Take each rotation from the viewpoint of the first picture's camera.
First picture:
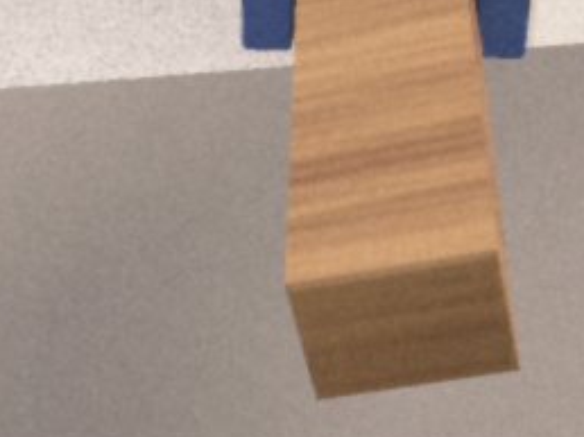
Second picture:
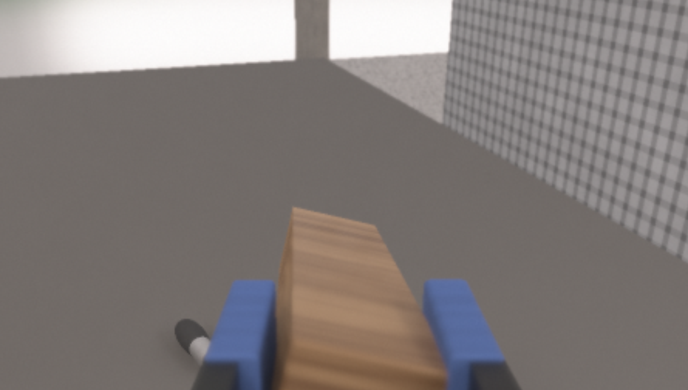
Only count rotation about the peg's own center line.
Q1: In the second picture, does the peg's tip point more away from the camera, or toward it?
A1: Away
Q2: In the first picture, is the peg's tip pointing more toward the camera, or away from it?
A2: Toward
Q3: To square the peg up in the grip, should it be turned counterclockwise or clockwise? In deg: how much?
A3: 14° clockwise
